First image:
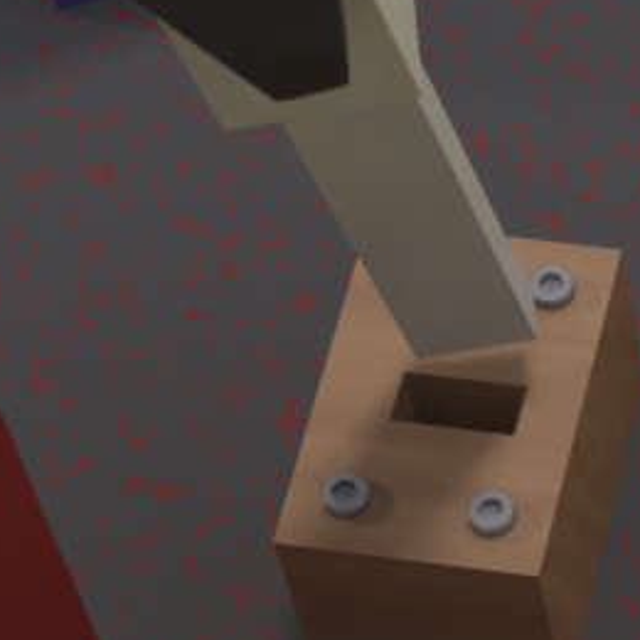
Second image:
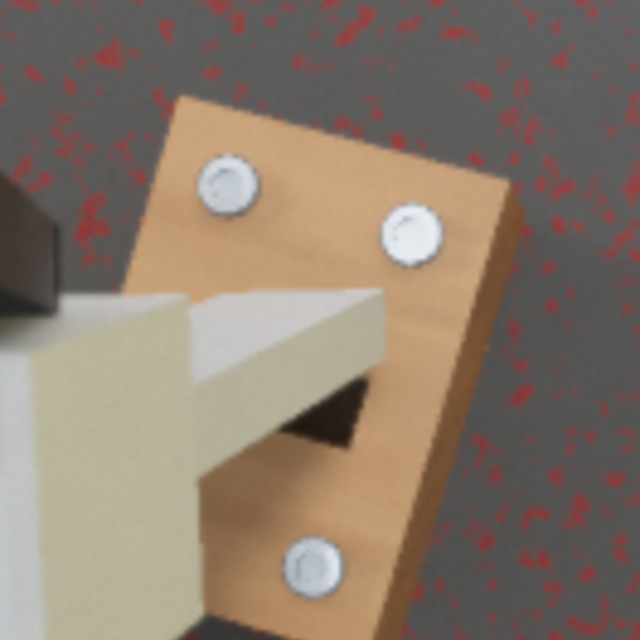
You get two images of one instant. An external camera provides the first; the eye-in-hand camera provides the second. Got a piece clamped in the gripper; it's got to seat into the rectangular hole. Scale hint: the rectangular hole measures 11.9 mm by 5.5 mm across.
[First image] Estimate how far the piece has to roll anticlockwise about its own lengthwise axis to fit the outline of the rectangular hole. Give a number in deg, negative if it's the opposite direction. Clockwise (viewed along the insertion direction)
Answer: -16.7
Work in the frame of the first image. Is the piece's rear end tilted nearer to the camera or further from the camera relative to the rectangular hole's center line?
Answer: nearer
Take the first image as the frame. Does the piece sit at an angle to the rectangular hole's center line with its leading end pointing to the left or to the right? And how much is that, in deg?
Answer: right, 6.0°
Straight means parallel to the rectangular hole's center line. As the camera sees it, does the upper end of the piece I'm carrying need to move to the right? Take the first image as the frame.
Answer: Yes
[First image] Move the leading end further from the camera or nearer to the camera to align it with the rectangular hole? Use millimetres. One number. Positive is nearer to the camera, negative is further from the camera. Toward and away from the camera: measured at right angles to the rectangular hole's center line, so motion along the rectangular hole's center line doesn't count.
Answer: 4.1
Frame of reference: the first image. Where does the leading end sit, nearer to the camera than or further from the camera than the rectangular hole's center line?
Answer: further
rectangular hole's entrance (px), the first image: [458, 403]
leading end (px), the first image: [474, 325]
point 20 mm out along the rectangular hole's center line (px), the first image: [428, 284]
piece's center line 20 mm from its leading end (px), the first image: [428, 238]
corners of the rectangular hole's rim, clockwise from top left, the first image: [403, 371], [527, 386], [514, 436], [389, 420]
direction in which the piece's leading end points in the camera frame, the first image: [0.07, 0.40, 0.91]
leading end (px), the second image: [305, 325]
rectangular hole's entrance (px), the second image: [281, 393]
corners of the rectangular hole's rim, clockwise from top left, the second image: [213, 335], [370, 379], [349, 451], [192, 406]
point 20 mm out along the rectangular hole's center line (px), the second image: [238, 380]
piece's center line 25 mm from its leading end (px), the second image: [220, 367]
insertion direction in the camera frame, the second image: [0.23, -0.01, 0.97]
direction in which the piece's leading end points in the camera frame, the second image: [0.31, -0.18, 0.93]
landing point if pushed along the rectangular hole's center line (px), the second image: [315, 330]
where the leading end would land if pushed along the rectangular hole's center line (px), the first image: [483, 359]
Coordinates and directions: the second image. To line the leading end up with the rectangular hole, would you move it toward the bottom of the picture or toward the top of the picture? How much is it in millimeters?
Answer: down, 4.5 mm
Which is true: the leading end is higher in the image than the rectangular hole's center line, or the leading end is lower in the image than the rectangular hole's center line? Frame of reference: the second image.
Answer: higher
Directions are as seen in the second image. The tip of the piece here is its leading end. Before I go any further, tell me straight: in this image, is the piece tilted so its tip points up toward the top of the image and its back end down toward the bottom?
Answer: Yes
